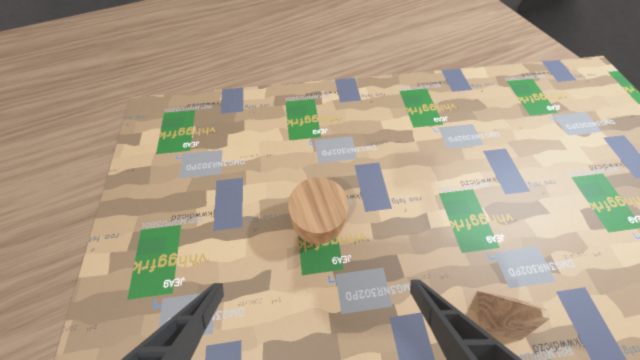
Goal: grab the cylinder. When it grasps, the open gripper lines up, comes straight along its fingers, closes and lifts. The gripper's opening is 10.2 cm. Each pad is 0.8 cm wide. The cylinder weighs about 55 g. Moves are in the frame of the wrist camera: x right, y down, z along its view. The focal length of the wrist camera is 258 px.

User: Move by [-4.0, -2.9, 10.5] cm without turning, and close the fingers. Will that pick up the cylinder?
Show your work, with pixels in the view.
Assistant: Open fingertips: [223, 211] and [330, 210]
Their height above the table: 2.5 cm
Way in: a finger hits the cylinder at [332, 221].
Answer: No.
